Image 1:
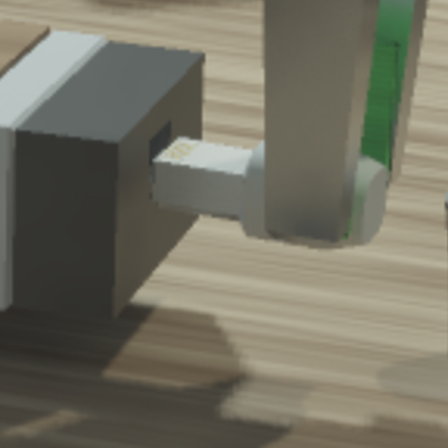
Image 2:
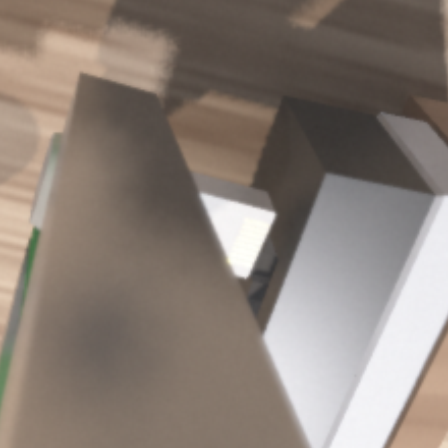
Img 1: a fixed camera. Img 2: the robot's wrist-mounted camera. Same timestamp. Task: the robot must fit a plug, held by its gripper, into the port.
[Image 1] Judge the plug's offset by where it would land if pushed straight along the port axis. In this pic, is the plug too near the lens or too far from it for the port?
Too near
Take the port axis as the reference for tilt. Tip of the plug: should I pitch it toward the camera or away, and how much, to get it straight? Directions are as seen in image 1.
Toward, 3°
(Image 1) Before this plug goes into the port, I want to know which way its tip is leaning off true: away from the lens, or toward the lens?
Away from the lens
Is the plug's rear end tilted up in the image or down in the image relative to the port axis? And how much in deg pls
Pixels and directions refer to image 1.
2° down
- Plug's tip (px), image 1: [164, 168]
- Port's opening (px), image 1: [159, 151]
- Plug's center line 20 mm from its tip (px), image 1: [288, 190]
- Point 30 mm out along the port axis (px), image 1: [347, 174]
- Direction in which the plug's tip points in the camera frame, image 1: [-0.96, -0.18, 0.23]
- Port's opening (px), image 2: [261, 279]
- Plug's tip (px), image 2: [258, 235]
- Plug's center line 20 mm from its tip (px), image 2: [132, 201]
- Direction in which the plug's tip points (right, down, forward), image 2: [0.95, 0.26, 0.15]
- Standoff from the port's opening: 2.9 mm
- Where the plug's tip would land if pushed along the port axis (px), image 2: [276, 238]
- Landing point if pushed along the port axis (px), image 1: [146, 166]
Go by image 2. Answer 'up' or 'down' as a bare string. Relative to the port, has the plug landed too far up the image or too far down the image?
up
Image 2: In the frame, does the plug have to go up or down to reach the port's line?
It has to go down in the frame.
